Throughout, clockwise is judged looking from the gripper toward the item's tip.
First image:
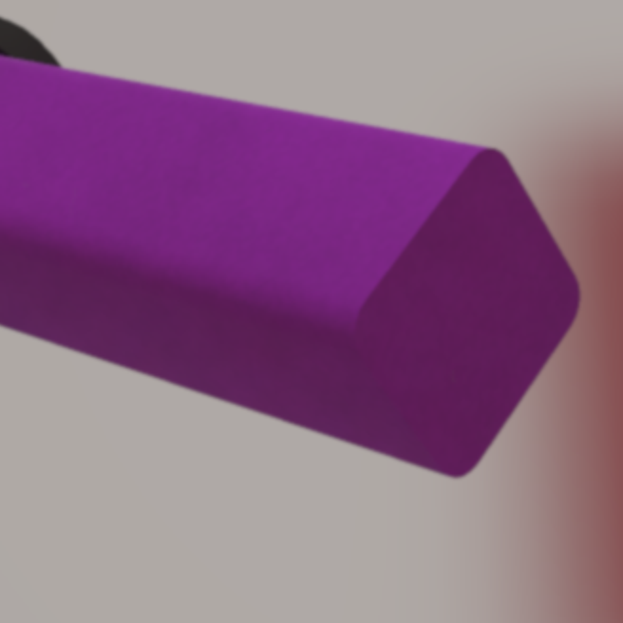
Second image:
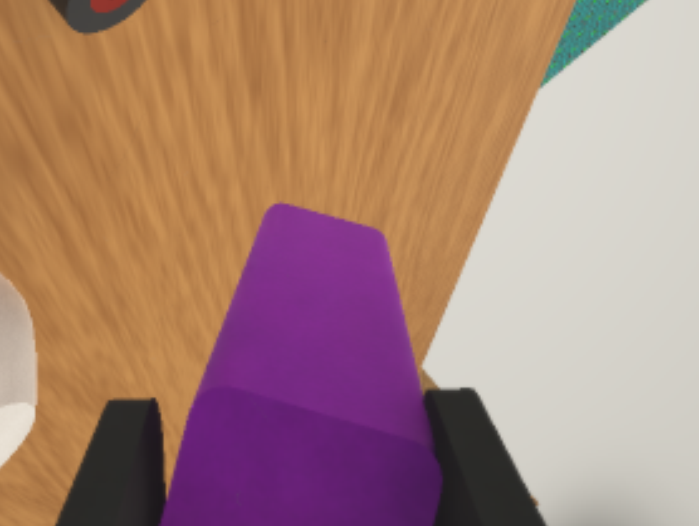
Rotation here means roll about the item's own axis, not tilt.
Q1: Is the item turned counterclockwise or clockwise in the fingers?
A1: Clockwise
